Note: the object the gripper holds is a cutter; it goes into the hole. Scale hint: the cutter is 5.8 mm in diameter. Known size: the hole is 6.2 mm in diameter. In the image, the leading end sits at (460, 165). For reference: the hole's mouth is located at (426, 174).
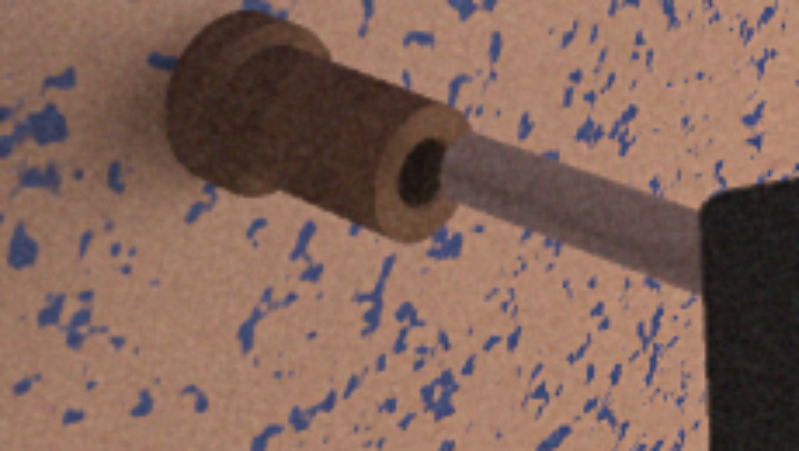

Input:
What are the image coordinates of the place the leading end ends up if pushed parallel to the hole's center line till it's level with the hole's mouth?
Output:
(401, 142)
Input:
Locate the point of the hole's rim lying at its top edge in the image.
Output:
(439, 141)
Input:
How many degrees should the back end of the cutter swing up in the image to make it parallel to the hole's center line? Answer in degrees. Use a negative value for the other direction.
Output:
-1
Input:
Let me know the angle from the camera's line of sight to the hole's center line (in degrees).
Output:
53 deg
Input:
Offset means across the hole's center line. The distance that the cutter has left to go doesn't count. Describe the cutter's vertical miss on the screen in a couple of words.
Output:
Too far up
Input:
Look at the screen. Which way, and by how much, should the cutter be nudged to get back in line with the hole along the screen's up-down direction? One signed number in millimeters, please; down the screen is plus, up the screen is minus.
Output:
+1.8 mm
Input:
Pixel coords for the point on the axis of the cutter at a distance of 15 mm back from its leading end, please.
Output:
(606, 218)
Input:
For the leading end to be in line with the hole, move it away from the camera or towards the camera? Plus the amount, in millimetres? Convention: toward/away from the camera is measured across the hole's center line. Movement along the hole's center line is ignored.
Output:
Away, 4.7 mm
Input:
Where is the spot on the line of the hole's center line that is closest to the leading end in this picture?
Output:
(483, 198)
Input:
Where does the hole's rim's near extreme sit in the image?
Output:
(405, 166)
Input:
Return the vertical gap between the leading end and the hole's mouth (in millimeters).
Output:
6.4 mm
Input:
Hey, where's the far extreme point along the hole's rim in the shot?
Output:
(446, 182)
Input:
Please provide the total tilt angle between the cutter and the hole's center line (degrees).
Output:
4 deg
